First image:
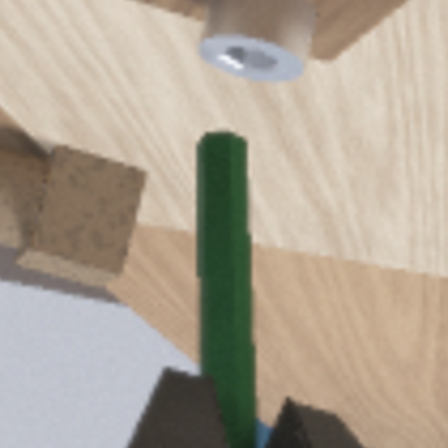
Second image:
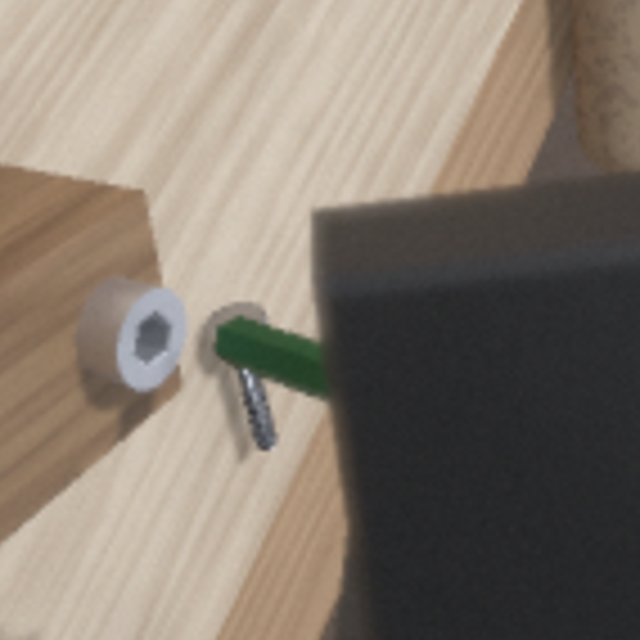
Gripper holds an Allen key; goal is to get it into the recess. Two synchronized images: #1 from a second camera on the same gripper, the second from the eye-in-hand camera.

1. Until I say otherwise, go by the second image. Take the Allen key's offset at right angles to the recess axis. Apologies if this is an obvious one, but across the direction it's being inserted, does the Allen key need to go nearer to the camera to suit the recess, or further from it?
nearer

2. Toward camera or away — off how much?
3.3 mm away from the camera.

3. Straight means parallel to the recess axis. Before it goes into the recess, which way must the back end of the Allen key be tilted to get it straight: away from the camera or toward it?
The back end must be tilted 19° away from the camera.

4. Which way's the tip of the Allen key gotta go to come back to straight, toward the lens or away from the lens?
Toward

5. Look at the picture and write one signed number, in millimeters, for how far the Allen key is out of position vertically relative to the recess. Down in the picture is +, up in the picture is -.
-2.4 mm

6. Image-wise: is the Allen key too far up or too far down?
Too far up

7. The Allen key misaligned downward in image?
No
